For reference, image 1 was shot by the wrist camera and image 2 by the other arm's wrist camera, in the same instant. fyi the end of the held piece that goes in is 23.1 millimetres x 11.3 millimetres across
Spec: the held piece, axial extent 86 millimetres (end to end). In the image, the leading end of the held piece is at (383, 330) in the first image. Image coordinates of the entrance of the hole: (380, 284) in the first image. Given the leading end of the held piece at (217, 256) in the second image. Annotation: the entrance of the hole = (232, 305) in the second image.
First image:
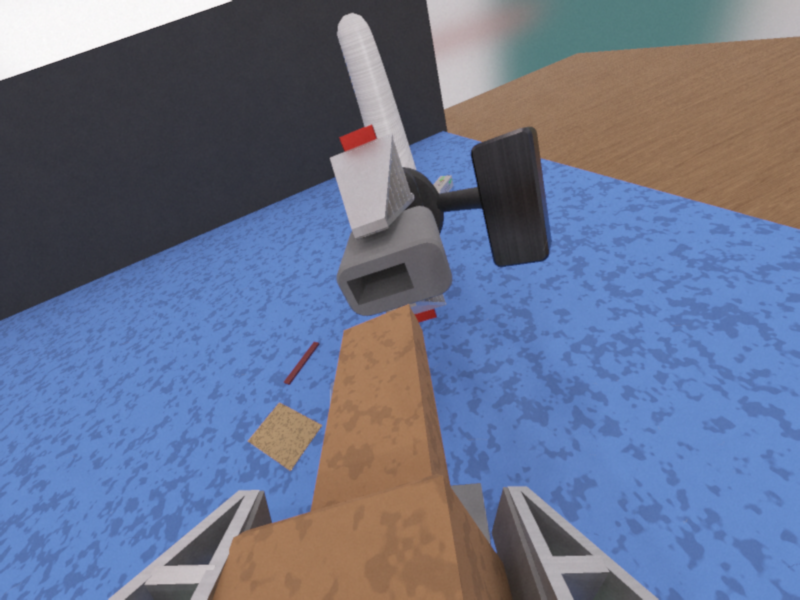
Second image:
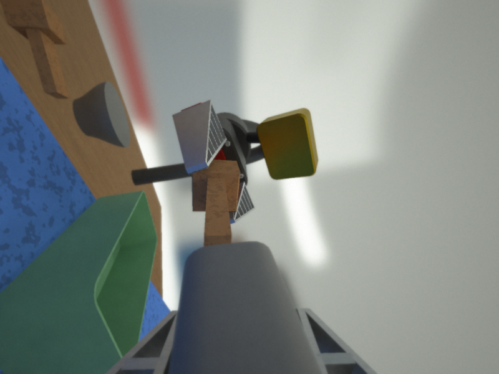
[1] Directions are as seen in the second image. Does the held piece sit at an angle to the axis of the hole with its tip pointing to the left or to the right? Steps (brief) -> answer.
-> Tip at (217, 256)
50 mm back along its center line: (215, 199)
If it were straight, that would be at (214, 202)
The difference has a component of 2.0 px to the right
At about 1.54 px/mm, that's 2.0 / 1.54 = 1.3 mm
Its rear end leans asin(1.3 / 50) = 1° that way, so its tip points to the left
=> Left
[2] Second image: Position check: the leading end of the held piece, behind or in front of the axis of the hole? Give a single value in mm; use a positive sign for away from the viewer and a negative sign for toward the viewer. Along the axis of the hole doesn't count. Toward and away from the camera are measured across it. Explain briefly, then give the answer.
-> The second image: tip at (217, 256), hole at (232, 305)
The first image: tip at (383, 330), hole at (380, 284)
Let g be the gap along the axis, d the offset away from the second image's camera, and s the offset to the right in the second image
s ≈ -4.2 mm
In the second image it looks 19.2 mm out along the axis: 0.82 g - 0.57 d - 0.02 s = 19.2
In the first image it looks 2.1 mm across the axis (right is positive): -0.92 d - 0.4 s = 2.1
Solving: g = 23.0 mm, d = -0.5 mm
=> -0.5
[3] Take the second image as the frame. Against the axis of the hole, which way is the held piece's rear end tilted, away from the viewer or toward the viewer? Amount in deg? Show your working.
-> Tip at (217, 256)
50 mm back along its center line: (215, 199)
If it were straight, that would be at (214, 202)
The difference has a component of 2.8 px toward the viewer
At about 1.34 px/mm, that's 2.8 / 1.34 = 2.1 mm
Its rear end leans asin(2.1 / 50) = 2° that way, so its tip points away from the viewer
=> 2° toward
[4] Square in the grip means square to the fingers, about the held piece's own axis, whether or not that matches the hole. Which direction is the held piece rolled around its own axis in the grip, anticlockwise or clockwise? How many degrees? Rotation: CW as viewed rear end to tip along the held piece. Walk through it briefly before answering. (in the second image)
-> Across its tip, its midline runs from (203, 257) to (230, 256)
Square in the fingers, that would run from (204, 261) to (229, 251)
So it's rolled about 26° anticlockwise
=> 26° anticlockwise
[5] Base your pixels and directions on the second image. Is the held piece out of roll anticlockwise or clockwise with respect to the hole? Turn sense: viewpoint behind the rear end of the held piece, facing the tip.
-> Anticlockwise
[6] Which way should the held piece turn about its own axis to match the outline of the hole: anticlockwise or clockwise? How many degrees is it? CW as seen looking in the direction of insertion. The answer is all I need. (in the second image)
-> 5° clockwise
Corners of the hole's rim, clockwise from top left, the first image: (346, 281), (404, 262), (414, 288), (358, 305)
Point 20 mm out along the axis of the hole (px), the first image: (378, 315)
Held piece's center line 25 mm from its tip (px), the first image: (383, 387)
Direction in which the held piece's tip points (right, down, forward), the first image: [-0.05, -0.52, 0.85]
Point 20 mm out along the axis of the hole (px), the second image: (227, 260)
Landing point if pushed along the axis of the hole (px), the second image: (219, 306)
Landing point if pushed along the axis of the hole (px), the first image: (385, 293)
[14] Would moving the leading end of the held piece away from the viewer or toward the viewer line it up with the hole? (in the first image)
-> Toward
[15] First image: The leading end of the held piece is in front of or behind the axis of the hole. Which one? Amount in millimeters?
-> 3.7 mm behind
